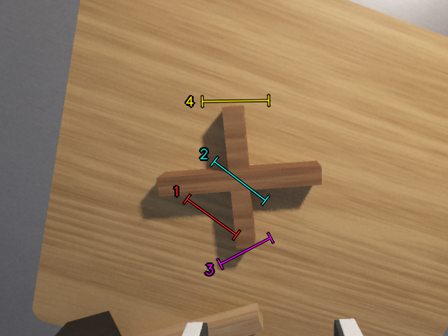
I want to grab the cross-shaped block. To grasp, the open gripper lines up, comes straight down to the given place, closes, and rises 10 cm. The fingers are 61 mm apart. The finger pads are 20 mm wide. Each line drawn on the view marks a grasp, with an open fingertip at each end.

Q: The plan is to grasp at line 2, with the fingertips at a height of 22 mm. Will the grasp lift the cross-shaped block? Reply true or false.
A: true
